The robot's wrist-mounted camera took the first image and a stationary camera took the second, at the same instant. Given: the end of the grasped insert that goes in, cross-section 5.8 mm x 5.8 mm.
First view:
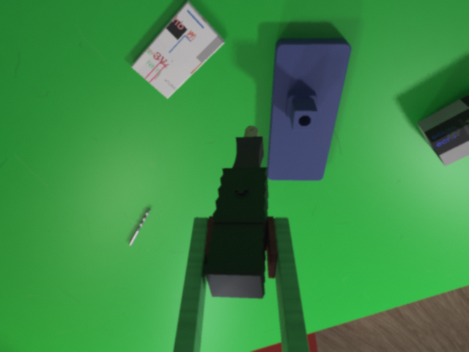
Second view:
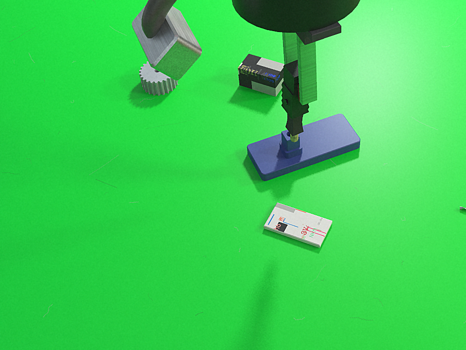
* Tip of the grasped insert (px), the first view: [251, 131]
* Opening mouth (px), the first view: [304, 120]
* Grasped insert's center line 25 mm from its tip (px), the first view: [247, 165]
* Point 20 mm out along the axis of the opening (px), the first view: [310, 142]
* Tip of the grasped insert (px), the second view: [294, 139]
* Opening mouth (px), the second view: [290, 133]
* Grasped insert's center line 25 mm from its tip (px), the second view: [294, 117]
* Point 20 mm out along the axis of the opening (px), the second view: [289, 116]
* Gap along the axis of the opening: 24.4 mm
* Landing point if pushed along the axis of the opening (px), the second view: [294, 160]
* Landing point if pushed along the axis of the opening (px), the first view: [251, 105]
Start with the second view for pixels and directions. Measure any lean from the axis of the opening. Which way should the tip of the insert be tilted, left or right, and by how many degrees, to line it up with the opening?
Right, 2.0 degrees
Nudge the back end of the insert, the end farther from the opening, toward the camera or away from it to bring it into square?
Away from it
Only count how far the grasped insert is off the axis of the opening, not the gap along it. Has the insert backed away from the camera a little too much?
No
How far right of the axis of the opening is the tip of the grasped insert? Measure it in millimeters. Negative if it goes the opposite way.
+2.9
